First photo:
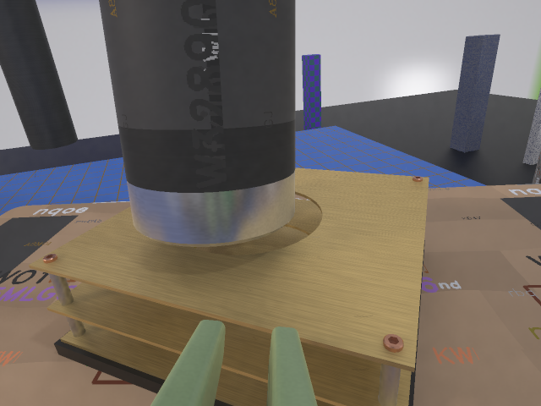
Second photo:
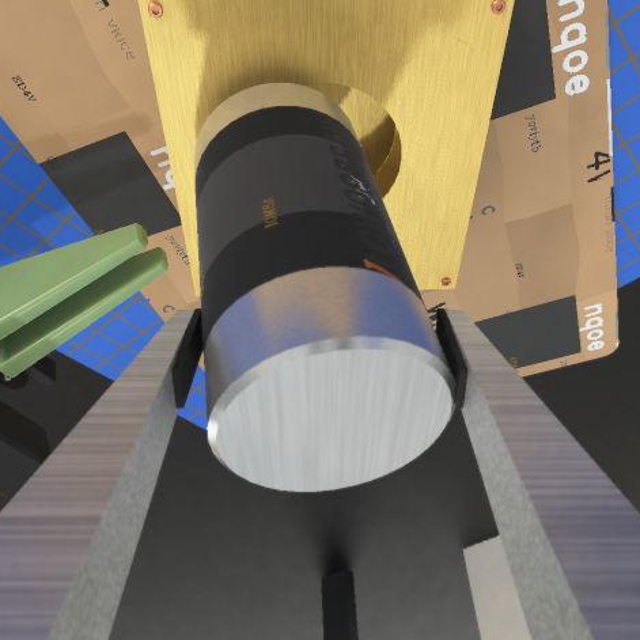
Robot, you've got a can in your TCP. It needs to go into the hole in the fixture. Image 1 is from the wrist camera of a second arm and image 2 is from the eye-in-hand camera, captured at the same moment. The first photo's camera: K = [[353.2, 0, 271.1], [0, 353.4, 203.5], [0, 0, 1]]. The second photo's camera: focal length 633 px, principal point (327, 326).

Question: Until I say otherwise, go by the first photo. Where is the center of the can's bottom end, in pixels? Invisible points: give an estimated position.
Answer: (216, 215)
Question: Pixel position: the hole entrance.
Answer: (249, 215)
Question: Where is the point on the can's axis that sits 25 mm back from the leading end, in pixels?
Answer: (212, 156)
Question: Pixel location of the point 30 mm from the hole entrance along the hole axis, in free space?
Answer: (243, 152)
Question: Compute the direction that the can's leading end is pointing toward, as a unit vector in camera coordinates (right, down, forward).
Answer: [0.02, 0.95, 0.31]
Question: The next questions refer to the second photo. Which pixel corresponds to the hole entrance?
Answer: (321, 160)
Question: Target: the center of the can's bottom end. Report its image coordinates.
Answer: (277, 159)
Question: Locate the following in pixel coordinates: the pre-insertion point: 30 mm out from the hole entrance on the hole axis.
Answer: (325, 202)
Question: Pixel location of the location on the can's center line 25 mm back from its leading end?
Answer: (285, 195)
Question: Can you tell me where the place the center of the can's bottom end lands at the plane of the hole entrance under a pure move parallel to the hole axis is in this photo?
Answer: (277, 149)
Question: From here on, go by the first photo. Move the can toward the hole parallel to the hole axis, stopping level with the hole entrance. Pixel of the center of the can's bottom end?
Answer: (219, 232)
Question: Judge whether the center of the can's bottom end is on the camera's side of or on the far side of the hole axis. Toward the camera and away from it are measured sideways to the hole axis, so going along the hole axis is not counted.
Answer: Camera's side
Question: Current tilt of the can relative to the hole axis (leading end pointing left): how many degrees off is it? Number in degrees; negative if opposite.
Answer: 4
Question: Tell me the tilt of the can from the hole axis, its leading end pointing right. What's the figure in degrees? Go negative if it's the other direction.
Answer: -4
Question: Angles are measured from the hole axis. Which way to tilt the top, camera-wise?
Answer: Toward the camera.
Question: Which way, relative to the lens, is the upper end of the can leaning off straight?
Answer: Away from the lens
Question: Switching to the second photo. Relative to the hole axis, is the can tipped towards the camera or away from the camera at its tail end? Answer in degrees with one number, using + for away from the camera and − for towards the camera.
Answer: 0
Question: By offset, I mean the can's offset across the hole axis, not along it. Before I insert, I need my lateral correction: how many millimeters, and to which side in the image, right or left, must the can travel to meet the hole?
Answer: 18.1 mm, right
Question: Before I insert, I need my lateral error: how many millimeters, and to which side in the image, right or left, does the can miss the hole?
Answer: 18.1 mm, left
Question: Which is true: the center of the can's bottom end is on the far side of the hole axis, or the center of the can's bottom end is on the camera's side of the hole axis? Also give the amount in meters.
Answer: 0.0058 m to the camera's side
